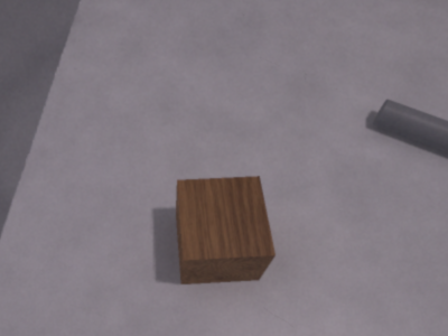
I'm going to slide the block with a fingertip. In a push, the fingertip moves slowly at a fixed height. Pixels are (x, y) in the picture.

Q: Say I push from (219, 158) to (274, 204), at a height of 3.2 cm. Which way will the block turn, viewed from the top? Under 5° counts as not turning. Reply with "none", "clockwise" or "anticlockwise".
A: clockwise
